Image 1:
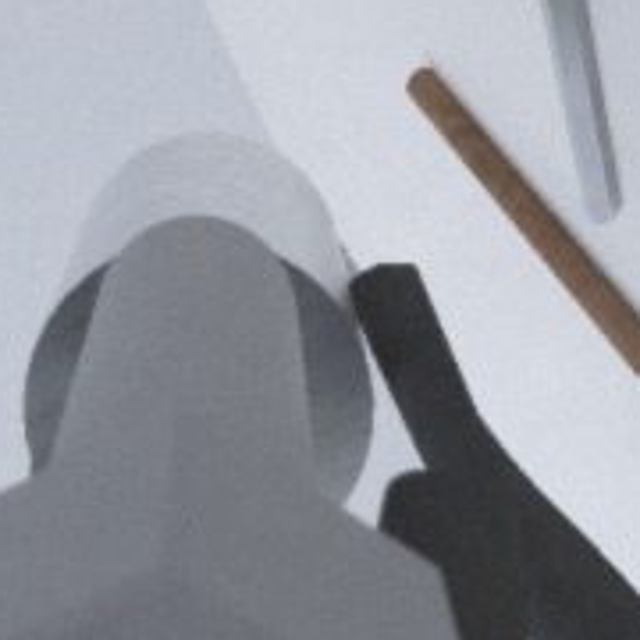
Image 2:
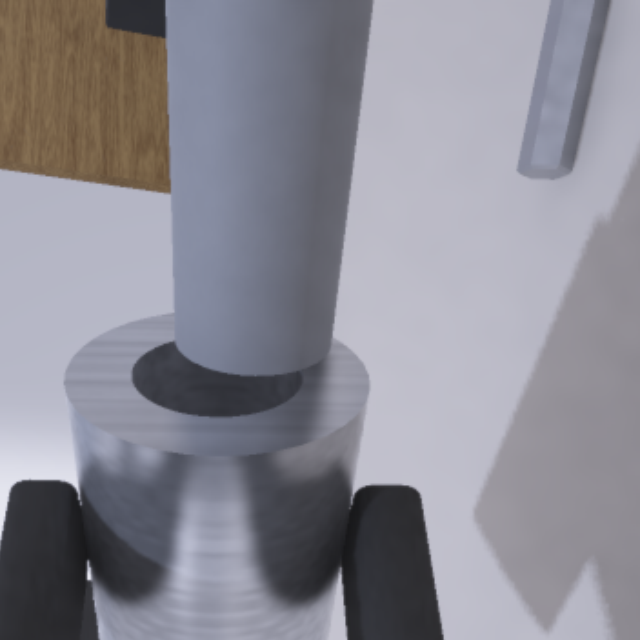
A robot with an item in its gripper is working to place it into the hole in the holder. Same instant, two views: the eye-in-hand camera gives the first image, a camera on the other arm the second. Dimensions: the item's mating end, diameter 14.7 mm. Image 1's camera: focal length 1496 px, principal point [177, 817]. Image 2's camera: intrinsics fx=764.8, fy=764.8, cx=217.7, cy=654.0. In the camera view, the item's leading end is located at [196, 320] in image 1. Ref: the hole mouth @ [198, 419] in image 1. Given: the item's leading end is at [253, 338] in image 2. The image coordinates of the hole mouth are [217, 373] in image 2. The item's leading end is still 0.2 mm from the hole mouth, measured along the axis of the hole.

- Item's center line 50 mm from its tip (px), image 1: [170, 624]
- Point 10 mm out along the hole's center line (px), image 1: [194, 466]
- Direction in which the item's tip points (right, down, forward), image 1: [0.03, -0.55, 0.83]
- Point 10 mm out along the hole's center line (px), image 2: [218, 252]
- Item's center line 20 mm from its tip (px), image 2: [265, 76]
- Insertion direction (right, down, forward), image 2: [-0.01, 0.69, 0.72]
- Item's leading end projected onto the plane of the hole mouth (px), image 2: [252, 340]
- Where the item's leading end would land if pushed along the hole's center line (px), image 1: [196, 320]
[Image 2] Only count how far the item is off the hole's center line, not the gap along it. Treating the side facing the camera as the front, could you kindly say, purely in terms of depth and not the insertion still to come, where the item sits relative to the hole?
Behind it
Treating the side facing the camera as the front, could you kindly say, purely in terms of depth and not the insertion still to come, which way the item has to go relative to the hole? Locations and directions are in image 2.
Toward the front
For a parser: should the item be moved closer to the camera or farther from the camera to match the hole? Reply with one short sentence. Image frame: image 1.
It should be moved farther from the camera.
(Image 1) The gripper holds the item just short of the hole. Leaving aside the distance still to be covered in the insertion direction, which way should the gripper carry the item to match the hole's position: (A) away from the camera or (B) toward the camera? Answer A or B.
A
